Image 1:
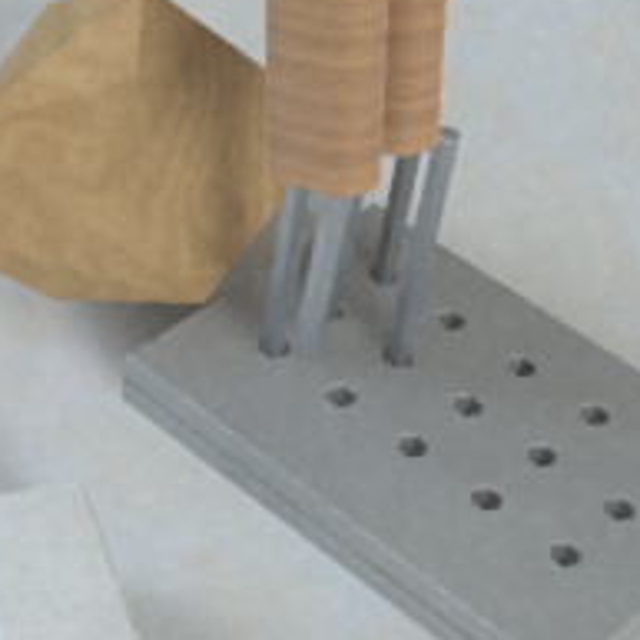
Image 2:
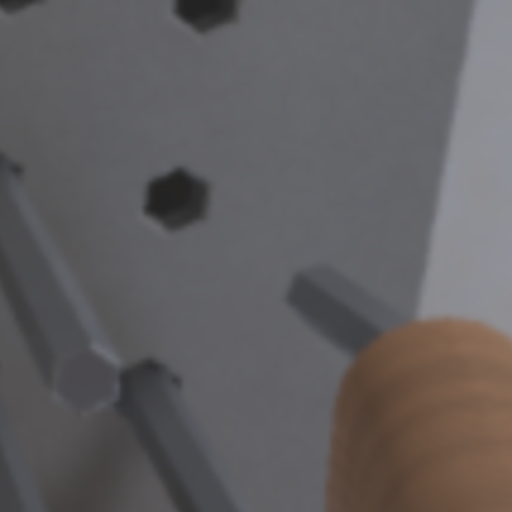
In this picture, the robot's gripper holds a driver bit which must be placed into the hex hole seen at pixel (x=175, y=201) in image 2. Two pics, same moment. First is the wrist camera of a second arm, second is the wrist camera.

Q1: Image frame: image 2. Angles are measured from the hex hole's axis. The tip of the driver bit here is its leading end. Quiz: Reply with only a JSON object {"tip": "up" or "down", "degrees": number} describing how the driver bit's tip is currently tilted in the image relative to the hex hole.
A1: {"tip": "down", "degrees": 3}
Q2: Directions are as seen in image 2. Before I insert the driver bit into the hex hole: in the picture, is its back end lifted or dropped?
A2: Lifted
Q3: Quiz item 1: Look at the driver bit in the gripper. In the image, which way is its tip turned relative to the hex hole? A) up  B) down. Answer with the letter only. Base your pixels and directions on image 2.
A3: B
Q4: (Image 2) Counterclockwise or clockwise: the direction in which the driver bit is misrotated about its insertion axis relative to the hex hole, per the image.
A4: clockwise
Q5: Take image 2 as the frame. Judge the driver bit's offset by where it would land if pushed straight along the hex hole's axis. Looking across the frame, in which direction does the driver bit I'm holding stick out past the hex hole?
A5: To the right.
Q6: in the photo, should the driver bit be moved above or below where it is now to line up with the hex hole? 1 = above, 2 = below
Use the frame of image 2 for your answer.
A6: 1
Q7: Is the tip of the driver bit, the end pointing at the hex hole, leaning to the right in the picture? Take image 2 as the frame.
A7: No
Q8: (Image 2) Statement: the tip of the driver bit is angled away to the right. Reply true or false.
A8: false
